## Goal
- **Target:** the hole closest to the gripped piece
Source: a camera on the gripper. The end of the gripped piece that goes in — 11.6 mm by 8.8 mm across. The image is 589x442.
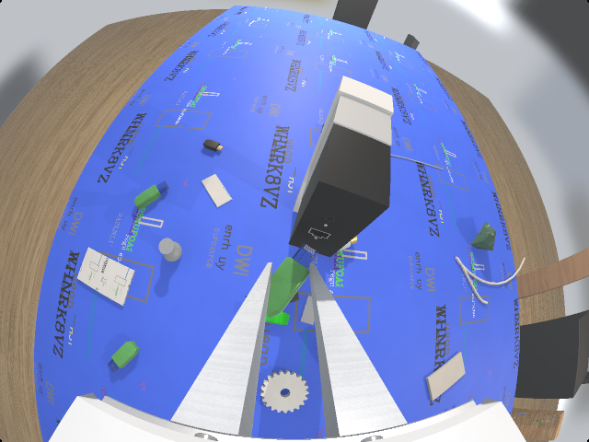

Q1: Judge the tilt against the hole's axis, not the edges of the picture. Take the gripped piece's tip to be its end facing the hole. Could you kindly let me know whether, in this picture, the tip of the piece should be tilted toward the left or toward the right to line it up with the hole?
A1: The tip should be tilted toward the left.
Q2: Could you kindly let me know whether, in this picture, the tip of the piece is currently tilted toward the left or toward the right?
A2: The tip is tilted toward the right.
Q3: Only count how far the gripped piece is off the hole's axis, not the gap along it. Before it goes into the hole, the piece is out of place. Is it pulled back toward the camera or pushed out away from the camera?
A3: Pushed out
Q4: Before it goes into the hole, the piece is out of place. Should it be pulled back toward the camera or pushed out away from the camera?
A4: Pulled back
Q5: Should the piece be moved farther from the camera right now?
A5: No
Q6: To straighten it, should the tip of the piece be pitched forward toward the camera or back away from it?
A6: The tip should be pitched forward toward the camera.
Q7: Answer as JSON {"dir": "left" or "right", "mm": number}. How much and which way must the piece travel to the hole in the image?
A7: {"dir": "right", "mm": 3.0}
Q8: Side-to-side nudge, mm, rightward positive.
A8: 3.0 mm
